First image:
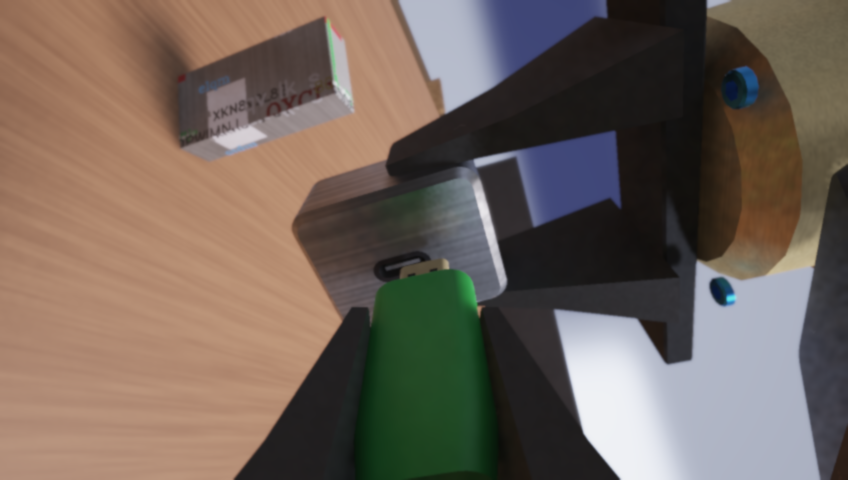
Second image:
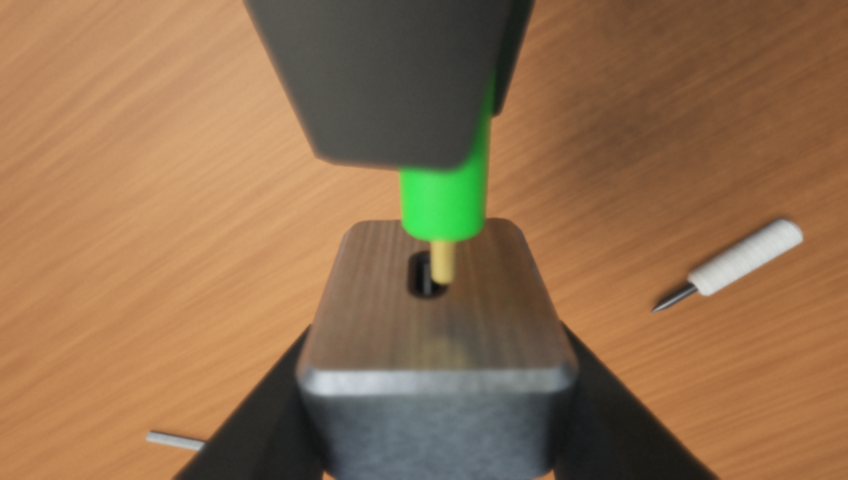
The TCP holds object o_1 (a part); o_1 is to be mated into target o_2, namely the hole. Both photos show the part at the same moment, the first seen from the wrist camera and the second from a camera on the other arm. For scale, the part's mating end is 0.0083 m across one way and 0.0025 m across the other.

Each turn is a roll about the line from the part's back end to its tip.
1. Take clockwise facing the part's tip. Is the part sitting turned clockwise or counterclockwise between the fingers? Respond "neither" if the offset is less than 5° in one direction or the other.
clockwise

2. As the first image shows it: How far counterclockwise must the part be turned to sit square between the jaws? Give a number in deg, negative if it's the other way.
-15

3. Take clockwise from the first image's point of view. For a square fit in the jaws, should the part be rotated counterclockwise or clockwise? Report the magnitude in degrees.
clockwise, 15°
